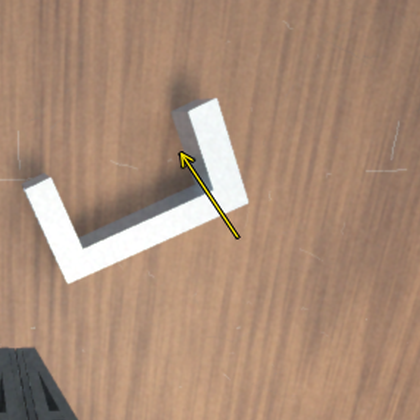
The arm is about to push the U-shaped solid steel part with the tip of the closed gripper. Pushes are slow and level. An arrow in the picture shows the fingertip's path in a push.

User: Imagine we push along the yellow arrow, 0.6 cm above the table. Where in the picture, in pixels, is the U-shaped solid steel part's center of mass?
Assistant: (136, 206)

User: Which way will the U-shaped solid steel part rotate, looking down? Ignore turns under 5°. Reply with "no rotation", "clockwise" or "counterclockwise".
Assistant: counterclockwise
